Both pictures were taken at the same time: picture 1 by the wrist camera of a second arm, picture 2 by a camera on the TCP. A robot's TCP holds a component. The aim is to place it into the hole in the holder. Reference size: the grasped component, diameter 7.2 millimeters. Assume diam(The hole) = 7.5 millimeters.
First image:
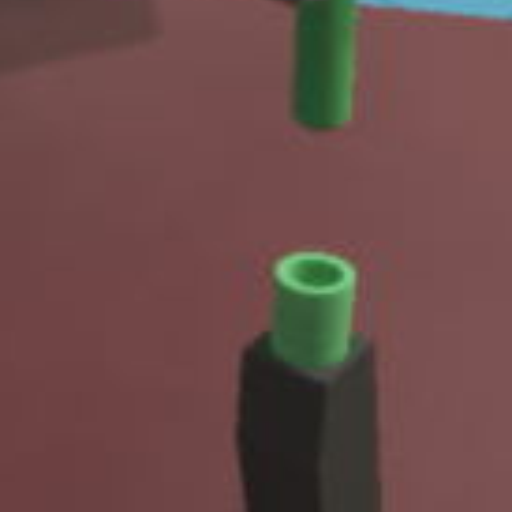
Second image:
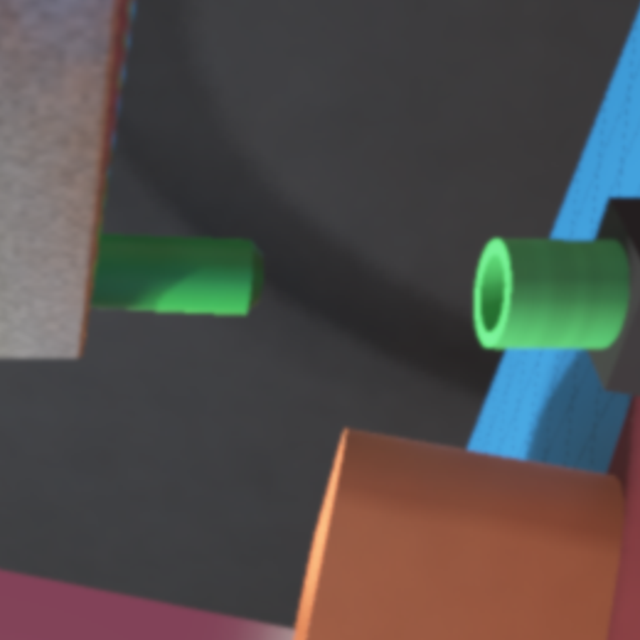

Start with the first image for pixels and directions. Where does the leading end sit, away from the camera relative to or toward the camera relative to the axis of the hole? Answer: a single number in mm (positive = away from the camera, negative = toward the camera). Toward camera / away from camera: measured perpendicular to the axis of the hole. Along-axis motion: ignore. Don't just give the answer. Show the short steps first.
The first image: leading end at [320, 123], hole at [315, 273]
The second image: leading end at [259, 277], hole at [492, 293]
Let g be the gap along the axis, d the offset away from the first image's camera, and s the offset to the right in the first image
s ≈ -1.1 mm
In the first image it looks 18.1 mm out along the axis: 0.87 g + 0.49 d = 18.1
In the second image it looks 21.8 mm out along the axis: 0.95 g - 0.31 d + 0.05 s = 21.8
Solving: g = 22.2 mm, d = -2.5 mm
=> -2.5

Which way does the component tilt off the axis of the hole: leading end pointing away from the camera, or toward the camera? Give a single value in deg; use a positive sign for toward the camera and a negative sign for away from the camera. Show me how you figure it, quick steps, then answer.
If it were straight, the component would be seen about 66° from end-on
It's seen about 64° from end-on
Its rear end leans 66 - 64 = 2° toward the camera, so its leading end points away from the camera
=> -2
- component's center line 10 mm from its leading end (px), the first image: [323, 46]
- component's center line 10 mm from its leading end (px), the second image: [158, 273]
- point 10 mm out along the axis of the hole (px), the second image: [389, 293]
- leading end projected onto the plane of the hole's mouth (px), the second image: [485, 278]
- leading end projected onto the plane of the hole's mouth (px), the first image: [306, 282]
